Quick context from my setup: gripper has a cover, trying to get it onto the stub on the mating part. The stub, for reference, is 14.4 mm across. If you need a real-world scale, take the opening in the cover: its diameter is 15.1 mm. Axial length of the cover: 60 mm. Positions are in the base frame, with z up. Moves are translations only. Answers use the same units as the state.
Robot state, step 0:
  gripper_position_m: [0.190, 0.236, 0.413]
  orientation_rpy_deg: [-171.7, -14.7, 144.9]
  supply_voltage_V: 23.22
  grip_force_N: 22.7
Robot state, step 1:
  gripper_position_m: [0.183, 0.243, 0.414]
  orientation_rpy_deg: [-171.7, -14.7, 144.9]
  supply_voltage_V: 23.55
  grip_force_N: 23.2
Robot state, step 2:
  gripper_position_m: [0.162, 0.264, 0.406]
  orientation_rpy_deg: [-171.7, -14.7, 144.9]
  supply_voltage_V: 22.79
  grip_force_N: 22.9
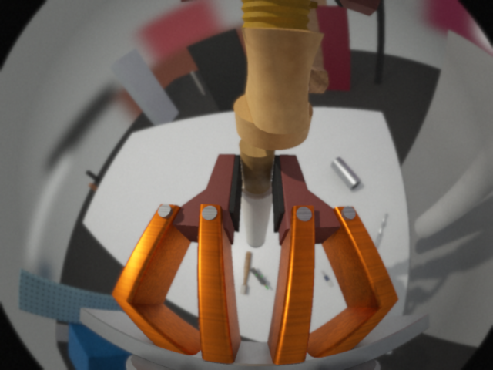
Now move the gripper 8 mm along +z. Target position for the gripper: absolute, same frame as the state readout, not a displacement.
[0.162, 0.264, 0.414]
